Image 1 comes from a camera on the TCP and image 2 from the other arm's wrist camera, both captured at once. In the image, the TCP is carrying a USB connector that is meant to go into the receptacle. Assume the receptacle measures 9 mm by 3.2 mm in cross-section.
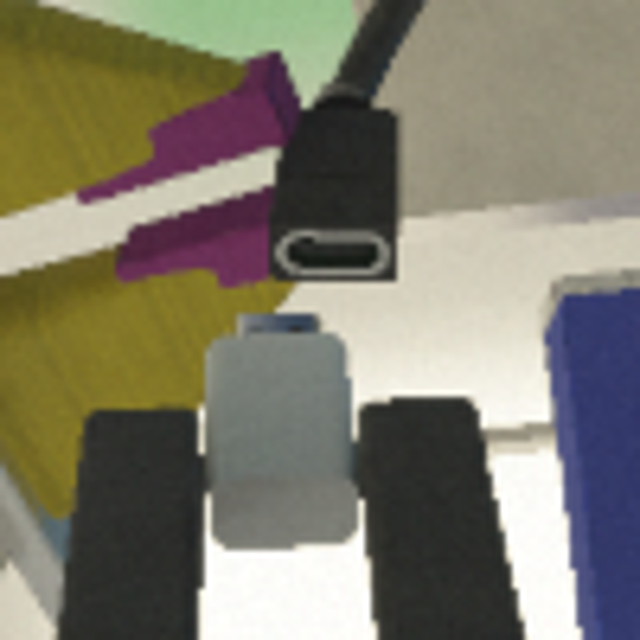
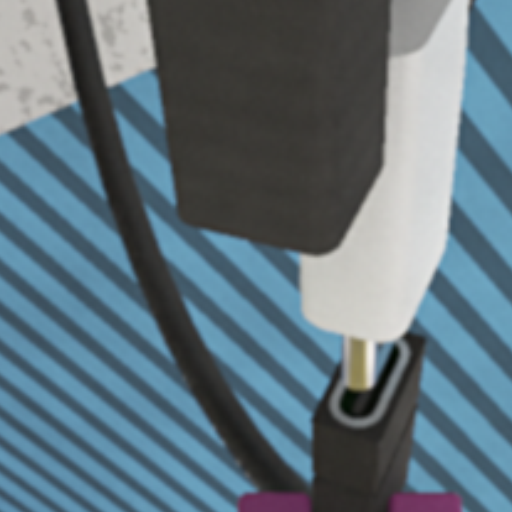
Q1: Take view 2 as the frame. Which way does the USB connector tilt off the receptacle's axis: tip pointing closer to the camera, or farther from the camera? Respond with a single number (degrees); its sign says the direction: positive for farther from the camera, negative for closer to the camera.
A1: -5.6
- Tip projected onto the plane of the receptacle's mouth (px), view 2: (367, 426)
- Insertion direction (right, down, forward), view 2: [0.01, 0.51, 0.86]
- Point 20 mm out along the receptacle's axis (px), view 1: (323, 381)
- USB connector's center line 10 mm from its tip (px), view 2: (376, 246)
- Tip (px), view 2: (372, 352)
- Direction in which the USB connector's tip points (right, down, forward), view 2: [0.02, 0.59, 0.81]
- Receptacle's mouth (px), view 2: (370, 378)
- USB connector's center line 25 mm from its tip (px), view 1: (282, 495)
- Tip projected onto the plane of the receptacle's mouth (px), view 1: (282, 265)
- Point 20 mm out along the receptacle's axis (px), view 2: (382, 199)
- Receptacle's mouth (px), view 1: (332, 253)
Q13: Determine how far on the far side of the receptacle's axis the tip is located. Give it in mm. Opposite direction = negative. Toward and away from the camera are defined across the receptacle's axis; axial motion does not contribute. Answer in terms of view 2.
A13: -5
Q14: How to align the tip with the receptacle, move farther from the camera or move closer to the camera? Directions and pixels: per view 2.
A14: Farther
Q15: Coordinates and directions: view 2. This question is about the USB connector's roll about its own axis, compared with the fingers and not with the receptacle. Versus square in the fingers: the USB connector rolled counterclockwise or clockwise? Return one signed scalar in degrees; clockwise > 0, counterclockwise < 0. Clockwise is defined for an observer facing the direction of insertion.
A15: 0.0
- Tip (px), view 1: (275, 324)
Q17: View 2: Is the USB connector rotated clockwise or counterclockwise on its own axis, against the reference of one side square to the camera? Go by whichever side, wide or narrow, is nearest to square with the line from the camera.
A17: Clockwise
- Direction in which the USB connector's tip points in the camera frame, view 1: [0.04, -0.58, 0.81]
